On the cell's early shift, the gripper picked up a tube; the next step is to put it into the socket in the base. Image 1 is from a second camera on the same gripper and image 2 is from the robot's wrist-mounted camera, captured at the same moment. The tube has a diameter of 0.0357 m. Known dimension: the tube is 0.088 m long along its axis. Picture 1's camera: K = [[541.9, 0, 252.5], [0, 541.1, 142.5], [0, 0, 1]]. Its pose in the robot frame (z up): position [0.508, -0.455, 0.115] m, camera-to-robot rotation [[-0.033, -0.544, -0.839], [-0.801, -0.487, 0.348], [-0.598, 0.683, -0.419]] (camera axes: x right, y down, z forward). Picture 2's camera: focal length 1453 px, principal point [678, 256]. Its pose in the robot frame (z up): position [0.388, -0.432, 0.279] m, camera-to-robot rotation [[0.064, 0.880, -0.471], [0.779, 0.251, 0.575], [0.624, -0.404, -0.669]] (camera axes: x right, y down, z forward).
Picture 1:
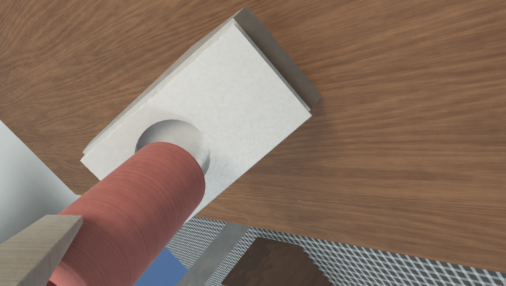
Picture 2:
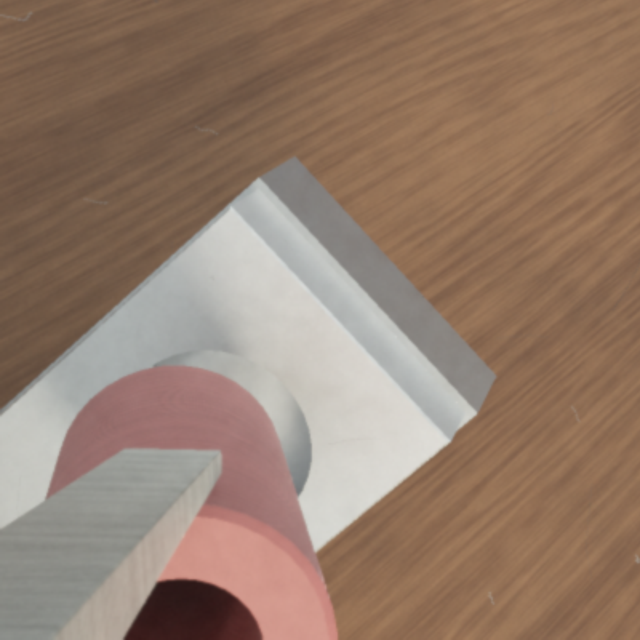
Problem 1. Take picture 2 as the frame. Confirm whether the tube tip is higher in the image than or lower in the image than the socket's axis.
Higher
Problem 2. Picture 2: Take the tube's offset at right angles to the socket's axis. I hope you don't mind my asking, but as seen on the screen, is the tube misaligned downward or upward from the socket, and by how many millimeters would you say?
Upward, 4.2 mm
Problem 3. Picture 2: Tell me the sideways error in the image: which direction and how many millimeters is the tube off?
Right, 1.3 mm
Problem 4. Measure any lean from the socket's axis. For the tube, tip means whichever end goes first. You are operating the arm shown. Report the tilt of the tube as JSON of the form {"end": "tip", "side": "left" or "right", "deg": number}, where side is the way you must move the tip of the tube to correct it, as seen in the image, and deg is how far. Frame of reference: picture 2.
{"end": "tip", "side": "right", "deg": 22}
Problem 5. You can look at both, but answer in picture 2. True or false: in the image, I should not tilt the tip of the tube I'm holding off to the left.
True
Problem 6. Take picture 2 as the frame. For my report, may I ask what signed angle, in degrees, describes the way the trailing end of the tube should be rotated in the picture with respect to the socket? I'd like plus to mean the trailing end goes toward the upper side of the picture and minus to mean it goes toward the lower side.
-7°
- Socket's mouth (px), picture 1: [172, 156]
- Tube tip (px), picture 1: [167, 179]
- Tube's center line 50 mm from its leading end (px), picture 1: [108, 237]
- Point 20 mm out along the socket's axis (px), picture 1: [170, 168]
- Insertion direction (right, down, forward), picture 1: [-0.09, -0.25, 0.96]
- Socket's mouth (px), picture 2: [214, 444]
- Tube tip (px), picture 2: [172, 470]
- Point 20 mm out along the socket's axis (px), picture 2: [172, 488]
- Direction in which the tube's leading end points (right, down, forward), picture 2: [-0.33, -0.11, 0.94]
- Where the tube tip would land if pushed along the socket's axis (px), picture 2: [219, 423]
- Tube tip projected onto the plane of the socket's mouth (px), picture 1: [170, 164]
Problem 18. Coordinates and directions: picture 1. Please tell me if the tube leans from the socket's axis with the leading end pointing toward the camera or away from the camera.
Toward
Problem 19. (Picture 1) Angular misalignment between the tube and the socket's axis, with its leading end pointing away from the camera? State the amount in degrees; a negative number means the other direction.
-12
